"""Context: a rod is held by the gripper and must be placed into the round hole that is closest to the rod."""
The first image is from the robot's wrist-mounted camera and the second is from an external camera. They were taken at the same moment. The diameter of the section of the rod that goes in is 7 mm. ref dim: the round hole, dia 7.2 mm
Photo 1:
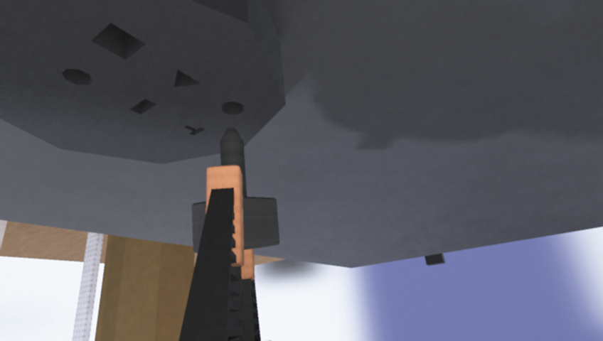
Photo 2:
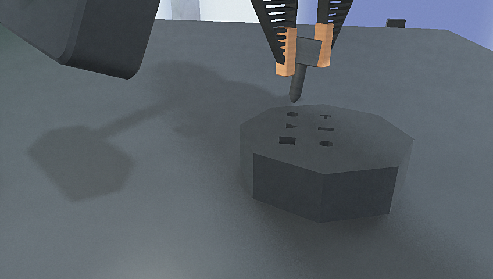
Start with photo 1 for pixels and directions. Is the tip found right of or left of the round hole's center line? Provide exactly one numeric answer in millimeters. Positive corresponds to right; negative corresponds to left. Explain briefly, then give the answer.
Tip at [230, 128], round hole at [232, 108]
Gap along the axis ≈ 7.5 mm
Pushed straight in, it lands at [230, 107]
Its miss has a component of 2.0 px left
Scale that way ≈ 3.29 px/mm
Offset = 2.0 / 3.29 = 0.6 mm
Answer: -0.6
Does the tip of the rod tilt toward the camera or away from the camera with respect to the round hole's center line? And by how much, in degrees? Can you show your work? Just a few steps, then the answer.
Tip at [230, 128]
10 mm back along its center line: [232, 160]
If it were straight, that would be at [231, 158]
The difference has a component of 3.3 px away from the camera
At about 1.46 px/mm, that's 3.3 / 1.46 = 2.3 mm
Its back end leans asin(2.3 / 10) = 13° that way, so its tip points toward the camera
Answer: 13° toward
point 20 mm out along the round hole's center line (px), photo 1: [233, 166]
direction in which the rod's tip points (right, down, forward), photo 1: [-0.09, -0.98, 0.17]
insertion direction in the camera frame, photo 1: [-0.09, -0.92, 0.39]
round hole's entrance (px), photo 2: [292, 114]
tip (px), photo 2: [293, 102]
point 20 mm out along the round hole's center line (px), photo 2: [294, 80]
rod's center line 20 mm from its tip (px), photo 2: [300, 67]
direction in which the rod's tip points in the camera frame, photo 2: [-0.17, 0.95, 0.25]
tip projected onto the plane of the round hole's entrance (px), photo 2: [292, 114]
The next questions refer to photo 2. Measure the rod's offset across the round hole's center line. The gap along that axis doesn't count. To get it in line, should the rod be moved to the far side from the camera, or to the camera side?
To the far side from the camera, 0.9 mm.
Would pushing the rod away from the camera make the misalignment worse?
No
